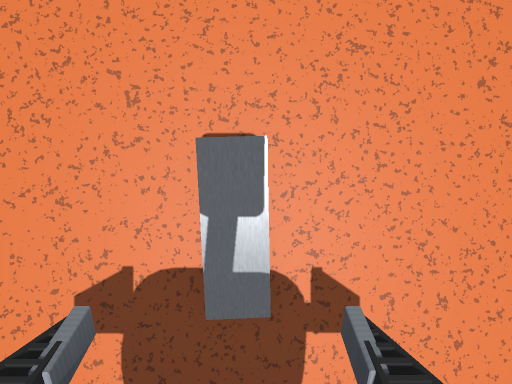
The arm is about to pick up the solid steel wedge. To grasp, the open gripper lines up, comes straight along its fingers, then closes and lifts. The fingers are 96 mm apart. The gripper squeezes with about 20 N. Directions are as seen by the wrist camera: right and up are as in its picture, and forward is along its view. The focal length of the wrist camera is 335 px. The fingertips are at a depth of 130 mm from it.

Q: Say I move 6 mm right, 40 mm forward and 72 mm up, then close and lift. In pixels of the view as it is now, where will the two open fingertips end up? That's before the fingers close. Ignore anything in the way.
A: [143, 145] and [333, 148]

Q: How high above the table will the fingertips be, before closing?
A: 19 mm

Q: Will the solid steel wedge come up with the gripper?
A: Yes

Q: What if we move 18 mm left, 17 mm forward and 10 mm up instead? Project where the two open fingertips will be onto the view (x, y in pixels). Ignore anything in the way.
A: [69, 283] and [291, 283]
